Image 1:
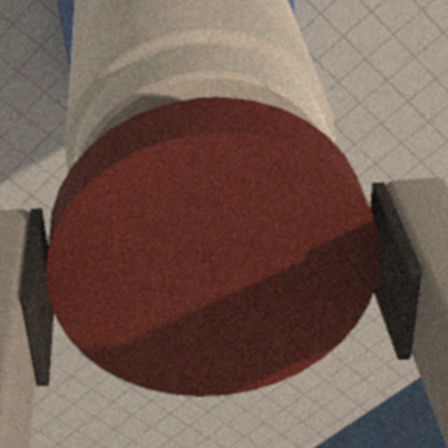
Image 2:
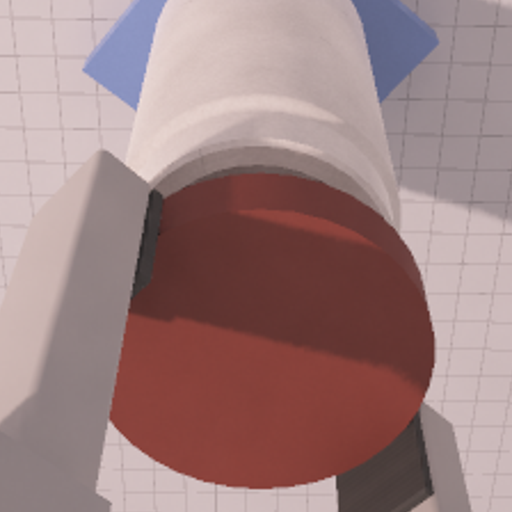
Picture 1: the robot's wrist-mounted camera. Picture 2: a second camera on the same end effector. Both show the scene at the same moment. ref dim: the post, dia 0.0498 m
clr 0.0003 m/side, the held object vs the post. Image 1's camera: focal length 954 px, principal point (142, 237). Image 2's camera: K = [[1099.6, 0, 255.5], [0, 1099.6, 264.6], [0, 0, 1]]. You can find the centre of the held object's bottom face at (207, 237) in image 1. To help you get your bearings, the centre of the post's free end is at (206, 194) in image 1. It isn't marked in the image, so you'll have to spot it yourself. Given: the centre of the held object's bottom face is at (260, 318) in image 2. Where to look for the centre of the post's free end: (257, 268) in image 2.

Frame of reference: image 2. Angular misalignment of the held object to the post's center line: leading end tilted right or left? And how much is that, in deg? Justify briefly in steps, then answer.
Leading end at (260, 318)
10 mm back along its center line: (260, 355)
If it were straight, that would be at (260, 355)
The difference has a component of 0.0 px right
At about 6.31 px/mm, that's 0.0 / 6.31 = 0.0 mm
Its rear end leans asin(0.0 / 10) = 0° that way
So: 0 deg
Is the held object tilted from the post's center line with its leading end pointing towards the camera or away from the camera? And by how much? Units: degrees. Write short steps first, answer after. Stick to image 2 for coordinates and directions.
If it were straight, the held object would be seen about 35° from end-on
It's seen about 35° from end-on
Its rear end leans 35 - 35 = 0°
So: 0 deg
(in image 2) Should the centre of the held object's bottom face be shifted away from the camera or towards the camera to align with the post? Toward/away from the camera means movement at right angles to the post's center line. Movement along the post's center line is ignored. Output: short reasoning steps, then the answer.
Image 2: leading end at (260, 318), post at (257, 268)
Image 1: leading end at (207, 237), post at (206, 194)
Let g be the gap along the axis, d the offset away from image 2's camera, and s the offset to the right in image 2
s ≈ 0.5 mm
In image 2 it looks 8.4 mm out along the axis: 0.54 g + 0.84 d = 8.4
In image 1 it looks 7.3 mm out along the axis: 0.56 g - 0.66 d + 0.5 s = 7.3
Solving: g = 13.9 mm, d = 1.1 mm
So: Towards
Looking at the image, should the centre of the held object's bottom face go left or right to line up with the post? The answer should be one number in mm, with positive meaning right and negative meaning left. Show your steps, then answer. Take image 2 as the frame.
Leading end at (260, 318), post at (257, 268)
Gap along the axis ≈ 13.9 mm
Pushed straight on, it lands at (260, 273)
Its miss has a component of 2.7 px right
Scale that way ≈ 5.67 px/mm
Offset = 2.7 / 5.67 = 0.5 mm
So: -0.5
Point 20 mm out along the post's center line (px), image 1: (216, 260)
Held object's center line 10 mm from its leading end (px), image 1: (212, 272)
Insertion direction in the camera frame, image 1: [-0.03, -0.59, 0.81]
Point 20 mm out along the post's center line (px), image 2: (257, 335)
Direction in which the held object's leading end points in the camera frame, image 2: [0.01, -0.54, 0.84]
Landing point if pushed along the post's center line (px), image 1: (200, 193)
